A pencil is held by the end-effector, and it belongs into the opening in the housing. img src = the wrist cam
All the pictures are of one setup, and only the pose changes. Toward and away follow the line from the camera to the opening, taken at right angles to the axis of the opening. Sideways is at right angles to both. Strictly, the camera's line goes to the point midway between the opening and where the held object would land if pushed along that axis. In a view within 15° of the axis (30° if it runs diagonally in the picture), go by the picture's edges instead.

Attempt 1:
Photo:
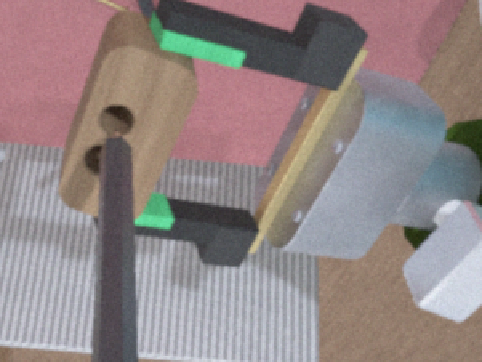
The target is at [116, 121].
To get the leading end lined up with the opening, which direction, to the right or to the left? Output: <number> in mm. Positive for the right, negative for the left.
0

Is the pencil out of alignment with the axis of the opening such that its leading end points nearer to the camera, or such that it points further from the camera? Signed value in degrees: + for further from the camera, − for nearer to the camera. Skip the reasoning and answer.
+0.3

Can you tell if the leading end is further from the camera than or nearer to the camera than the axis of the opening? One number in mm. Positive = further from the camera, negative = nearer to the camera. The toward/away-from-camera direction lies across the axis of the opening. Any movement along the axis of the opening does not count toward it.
0

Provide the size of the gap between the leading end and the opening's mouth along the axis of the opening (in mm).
6

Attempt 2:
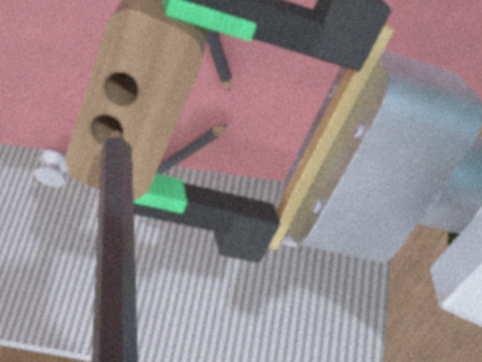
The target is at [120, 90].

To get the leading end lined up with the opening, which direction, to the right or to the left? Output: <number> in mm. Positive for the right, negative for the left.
-4

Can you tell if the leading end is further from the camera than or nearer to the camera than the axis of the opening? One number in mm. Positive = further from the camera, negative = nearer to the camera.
+9

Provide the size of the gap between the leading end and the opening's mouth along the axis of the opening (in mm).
12

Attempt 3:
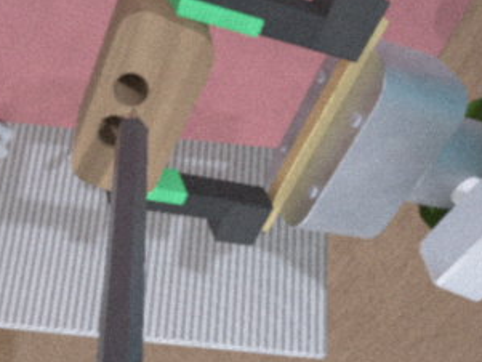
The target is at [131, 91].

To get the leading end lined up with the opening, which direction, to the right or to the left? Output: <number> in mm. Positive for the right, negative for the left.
-1

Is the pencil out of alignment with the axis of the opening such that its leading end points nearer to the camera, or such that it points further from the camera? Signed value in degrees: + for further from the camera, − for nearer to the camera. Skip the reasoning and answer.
-2.4

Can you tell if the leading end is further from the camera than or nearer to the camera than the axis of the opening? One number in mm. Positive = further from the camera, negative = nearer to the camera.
+2

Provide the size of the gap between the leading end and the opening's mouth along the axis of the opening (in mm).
9

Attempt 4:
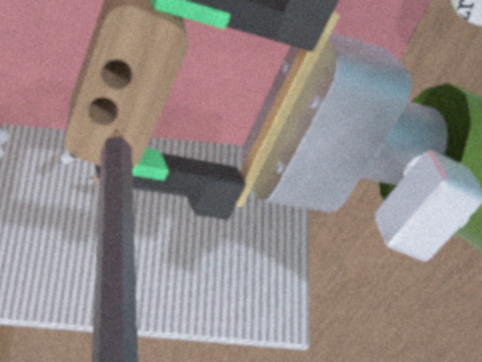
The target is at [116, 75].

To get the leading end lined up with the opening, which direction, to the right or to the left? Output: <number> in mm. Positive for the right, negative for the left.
0

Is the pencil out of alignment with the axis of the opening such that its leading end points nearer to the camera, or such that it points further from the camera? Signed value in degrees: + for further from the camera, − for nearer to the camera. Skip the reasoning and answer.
0.0

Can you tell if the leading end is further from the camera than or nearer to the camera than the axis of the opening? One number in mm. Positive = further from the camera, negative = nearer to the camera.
0

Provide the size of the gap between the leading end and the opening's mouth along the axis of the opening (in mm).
46

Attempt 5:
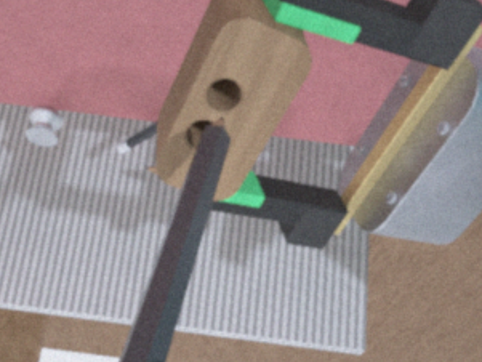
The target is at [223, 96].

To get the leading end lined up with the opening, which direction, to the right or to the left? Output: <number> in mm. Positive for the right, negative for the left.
+2

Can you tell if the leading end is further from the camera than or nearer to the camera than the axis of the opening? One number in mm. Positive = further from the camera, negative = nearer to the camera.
+2

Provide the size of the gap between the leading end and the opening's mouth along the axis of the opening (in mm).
10

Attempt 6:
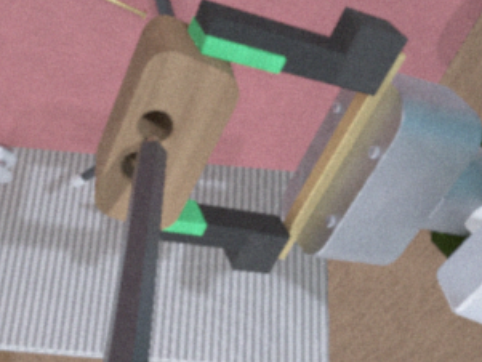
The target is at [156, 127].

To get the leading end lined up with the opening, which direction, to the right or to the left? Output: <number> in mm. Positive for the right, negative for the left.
+1

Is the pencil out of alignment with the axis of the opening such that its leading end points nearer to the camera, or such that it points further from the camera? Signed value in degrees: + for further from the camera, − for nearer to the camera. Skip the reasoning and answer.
+1.1

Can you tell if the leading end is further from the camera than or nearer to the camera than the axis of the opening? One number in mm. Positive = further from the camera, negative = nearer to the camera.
+1

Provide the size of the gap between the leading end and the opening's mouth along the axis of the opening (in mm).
2

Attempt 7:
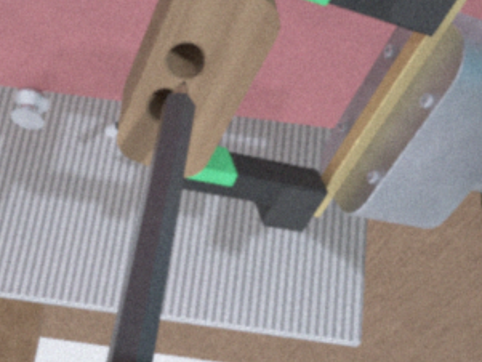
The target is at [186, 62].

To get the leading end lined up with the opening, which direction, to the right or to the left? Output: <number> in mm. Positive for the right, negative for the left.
+1

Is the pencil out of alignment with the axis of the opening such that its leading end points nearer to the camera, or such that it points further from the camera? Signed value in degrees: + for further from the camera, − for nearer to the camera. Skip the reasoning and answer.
-5.0

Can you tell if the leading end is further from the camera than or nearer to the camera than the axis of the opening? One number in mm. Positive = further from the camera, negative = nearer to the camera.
+6

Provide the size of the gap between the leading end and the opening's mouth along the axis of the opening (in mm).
1

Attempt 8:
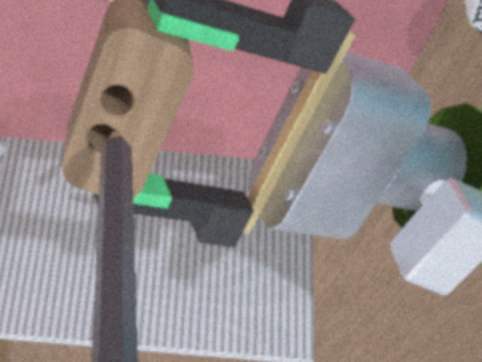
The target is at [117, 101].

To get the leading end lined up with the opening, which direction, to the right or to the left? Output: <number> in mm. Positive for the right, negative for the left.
0

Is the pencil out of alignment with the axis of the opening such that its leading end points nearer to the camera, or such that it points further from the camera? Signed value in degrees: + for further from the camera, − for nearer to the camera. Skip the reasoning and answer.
-0.1

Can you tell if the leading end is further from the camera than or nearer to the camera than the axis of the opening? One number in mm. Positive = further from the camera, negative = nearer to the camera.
0

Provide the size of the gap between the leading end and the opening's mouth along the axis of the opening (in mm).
23
